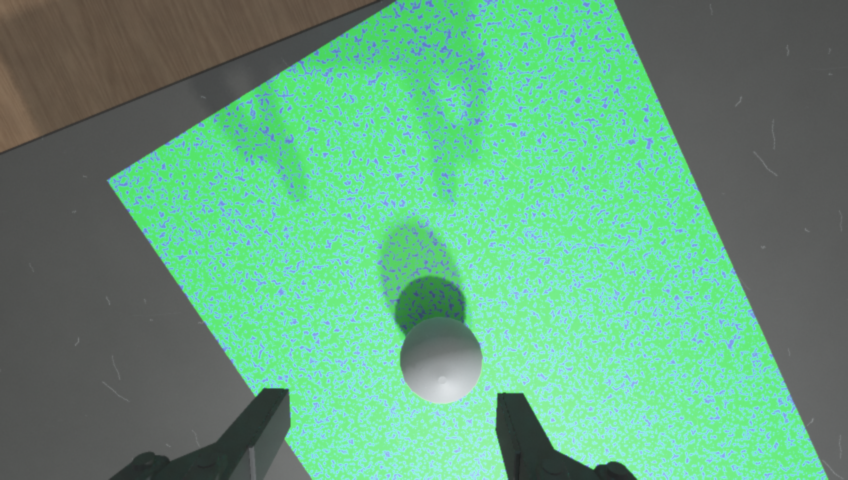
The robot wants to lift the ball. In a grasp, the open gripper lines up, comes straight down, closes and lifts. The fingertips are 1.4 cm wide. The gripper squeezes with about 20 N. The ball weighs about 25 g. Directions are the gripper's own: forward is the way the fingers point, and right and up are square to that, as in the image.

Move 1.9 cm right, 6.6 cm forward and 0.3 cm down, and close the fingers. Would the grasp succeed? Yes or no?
No

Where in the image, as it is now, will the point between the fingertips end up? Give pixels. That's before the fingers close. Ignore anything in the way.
[442, 336]

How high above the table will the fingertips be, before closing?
3.4 cm
